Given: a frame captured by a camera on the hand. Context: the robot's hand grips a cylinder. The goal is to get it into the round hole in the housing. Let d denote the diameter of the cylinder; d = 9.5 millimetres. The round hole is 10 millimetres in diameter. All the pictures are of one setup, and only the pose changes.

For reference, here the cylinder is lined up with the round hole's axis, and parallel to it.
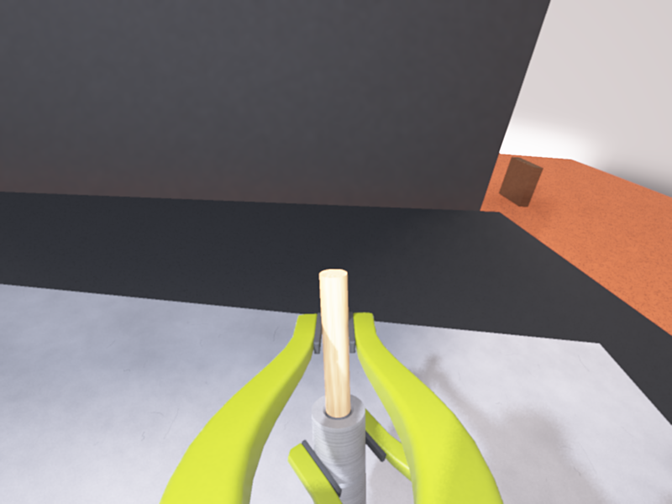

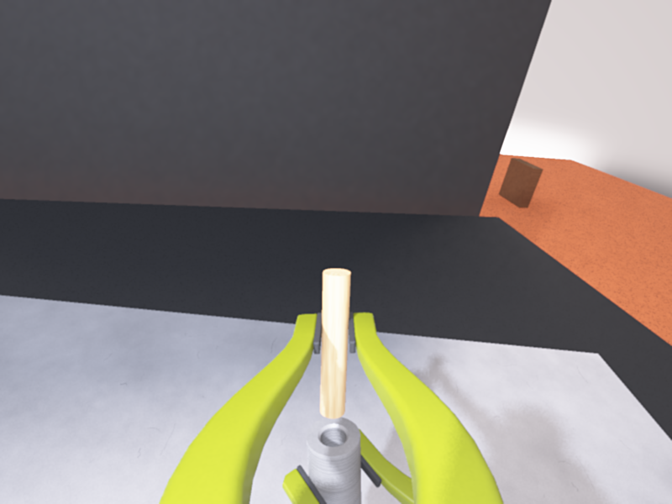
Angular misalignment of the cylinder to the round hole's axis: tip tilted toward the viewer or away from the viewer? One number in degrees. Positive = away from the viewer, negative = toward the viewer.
-2
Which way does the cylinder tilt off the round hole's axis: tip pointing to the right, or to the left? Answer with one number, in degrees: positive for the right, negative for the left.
-4
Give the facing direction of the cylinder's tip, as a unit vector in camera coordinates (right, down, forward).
[-0.03, 0.97, 0.22]

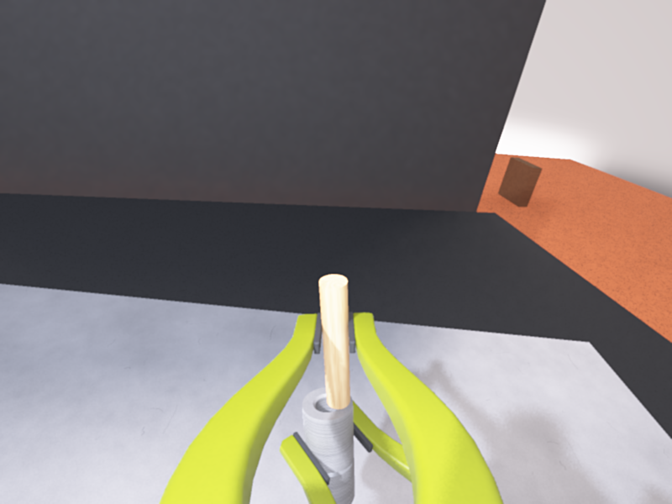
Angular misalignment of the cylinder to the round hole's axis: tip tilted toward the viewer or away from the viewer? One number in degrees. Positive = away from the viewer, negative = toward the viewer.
11
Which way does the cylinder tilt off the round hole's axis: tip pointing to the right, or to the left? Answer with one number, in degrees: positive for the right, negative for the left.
1
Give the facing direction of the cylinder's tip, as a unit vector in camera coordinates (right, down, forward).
[0.04, 0.90, 0.43]

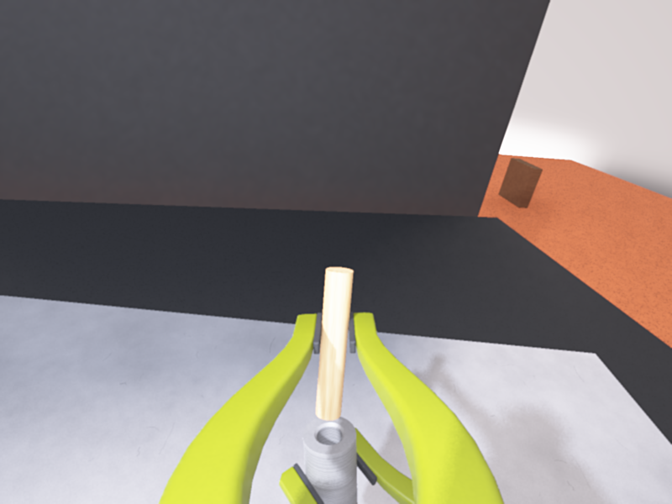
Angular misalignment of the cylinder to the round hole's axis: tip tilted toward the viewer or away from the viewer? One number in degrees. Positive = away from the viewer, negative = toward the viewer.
-5
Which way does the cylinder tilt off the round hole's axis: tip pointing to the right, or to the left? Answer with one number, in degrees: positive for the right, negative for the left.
-6
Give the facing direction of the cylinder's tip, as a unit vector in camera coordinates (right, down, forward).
[-0.08, 0.98, 0.16]

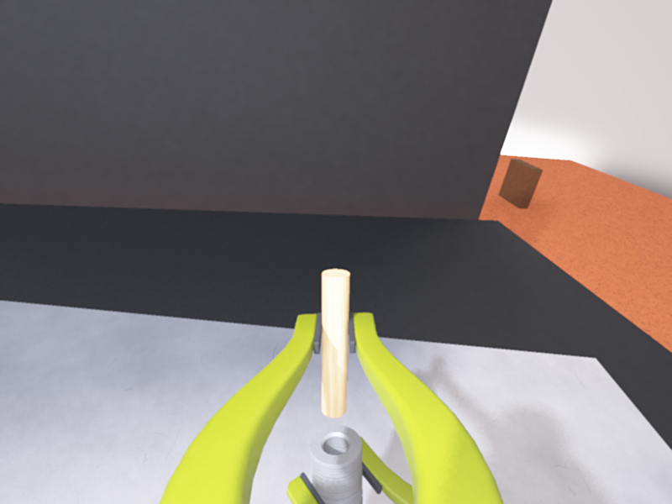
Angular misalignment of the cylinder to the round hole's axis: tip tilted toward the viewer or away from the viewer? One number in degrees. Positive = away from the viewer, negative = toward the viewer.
0
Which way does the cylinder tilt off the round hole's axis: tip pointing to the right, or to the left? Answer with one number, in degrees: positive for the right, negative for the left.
-3
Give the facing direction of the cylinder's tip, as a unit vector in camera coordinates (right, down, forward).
[-0.01, 0.97, 0.25]

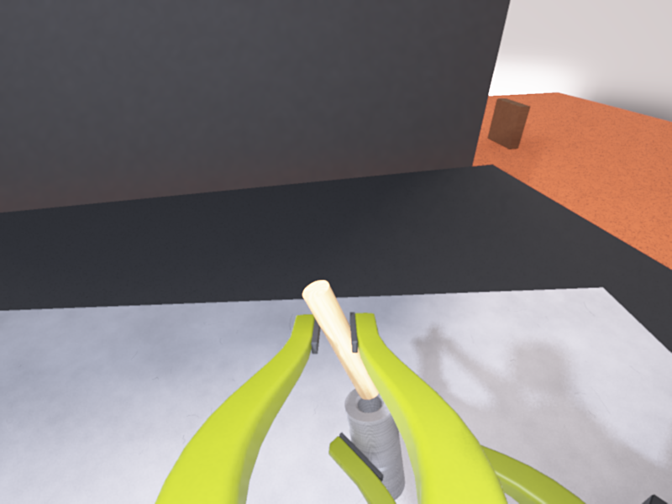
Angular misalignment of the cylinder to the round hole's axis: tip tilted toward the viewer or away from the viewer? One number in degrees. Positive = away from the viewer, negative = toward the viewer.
10
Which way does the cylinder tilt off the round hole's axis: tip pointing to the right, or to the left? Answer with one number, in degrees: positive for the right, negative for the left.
13
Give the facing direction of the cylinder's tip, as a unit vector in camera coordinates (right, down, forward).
[0.37, 0.79, 0.48]

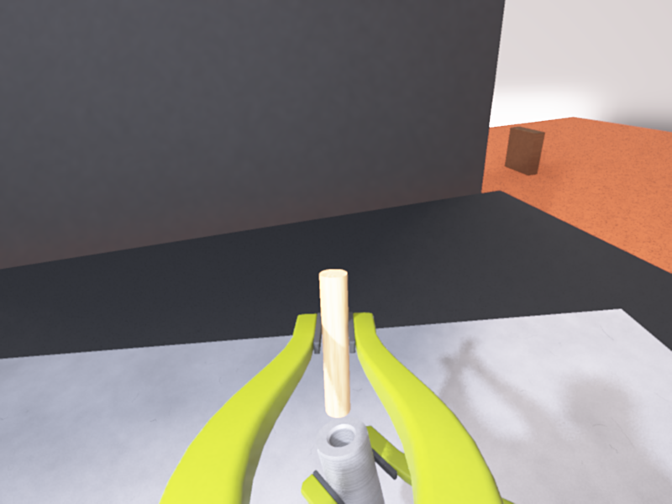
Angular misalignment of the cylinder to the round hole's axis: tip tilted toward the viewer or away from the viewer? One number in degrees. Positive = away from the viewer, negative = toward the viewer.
3
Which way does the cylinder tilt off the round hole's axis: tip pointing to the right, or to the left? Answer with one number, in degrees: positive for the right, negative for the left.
-11
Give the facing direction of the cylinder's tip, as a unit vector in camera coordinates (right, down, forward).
[0.03, 0.97, 0.25]

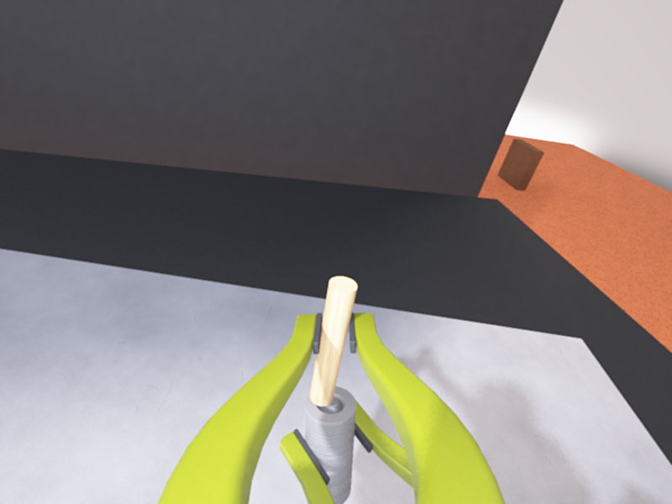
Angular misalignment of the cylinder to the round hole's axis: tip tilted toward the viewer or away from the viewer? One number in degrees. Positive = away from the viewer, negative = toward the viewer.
9
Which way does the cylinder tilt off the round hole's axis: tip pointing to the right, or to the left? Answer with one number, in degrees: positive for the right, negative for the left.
-7
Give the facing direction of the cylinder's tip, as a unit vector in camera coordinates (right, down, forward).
[-0.15, 0.87, 0.46]
